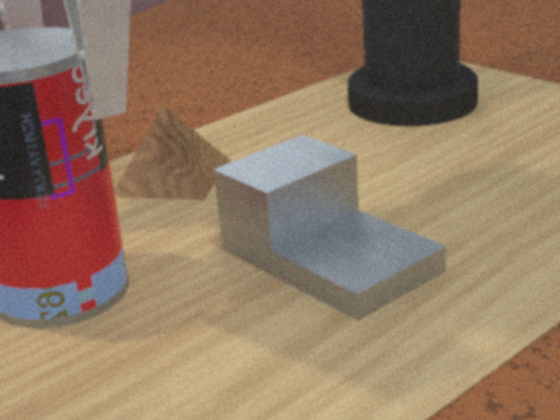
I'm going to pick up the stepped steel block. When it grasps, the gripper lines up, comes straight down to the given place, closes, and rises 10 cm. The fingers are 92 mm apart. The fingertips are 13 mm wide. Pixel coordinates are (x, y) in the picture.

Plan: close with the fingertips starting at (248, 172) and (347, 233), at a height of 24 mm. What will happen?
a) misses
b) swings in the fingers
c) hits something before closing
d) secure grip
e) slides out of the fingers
d
